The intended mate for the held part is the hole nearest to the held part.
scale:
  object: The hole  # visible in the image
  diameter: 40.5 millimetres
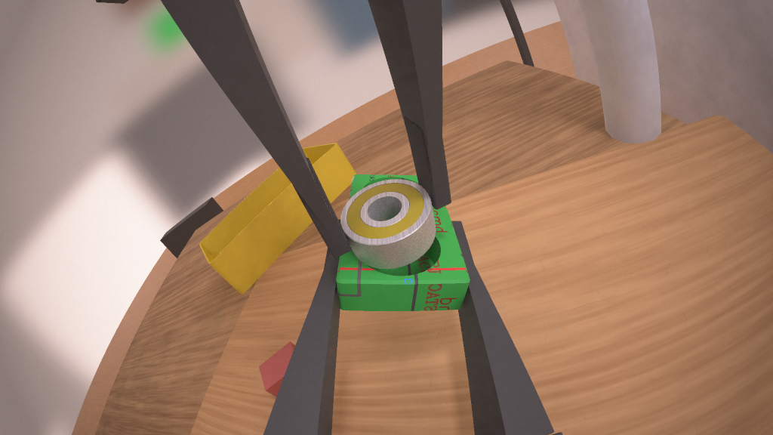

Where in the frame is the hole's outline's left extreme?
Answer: [357, 243]
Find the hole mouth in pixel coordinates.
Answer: [398, 245]
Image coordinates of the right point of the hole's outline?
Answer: [440, 248]
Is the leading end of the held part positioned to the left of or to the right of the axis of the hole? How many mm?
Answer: 3 mm left
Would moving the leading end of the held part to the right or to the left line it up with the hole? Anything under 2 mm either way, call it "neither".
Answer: right
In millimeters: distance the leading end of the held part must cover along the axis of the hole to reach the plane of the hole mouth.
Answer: 7 mm
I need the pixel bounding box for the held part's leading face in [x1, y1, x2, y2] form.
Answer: [351, 203, 435, 268]
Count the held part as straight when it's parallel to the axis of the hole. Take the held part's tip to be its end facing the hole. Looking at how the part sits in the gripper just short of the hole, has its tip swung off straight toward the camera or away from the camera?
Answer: Its tip has swung 11° away from the camera.
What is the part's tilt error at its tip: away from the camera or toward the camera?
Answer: The tip is off by 11° away from the camera.
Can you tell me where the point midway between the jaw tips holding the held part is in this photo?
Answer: [388, 219]
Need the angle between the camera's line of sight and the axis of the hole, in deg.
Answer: 50
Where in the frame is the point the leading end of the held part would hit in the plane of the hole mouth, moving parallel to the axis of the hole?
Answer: [392, 245]
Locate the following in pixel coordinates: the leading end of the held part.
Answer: [392, 233]
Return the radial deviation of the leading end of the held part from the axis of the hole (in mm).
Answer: 3
